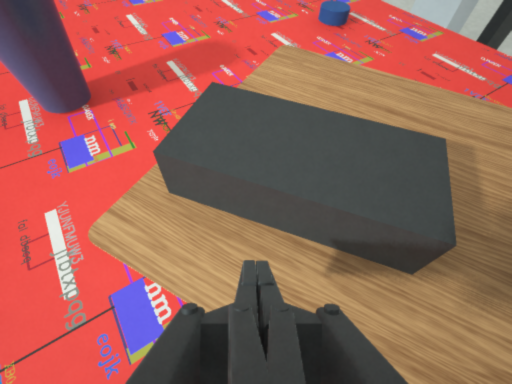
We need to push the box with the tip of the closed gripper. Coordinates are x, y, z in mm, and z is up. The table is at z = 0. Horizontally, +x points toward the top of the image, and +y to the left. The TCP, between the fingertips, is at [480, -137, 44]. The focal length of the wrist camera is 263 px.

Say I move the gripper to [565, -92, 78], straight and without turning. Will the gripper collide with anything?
No.

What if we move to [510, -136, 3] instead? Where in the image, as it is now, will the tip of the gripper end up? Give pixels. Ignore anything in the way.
[251, 257]

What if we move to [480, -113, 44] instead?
[206, 282]
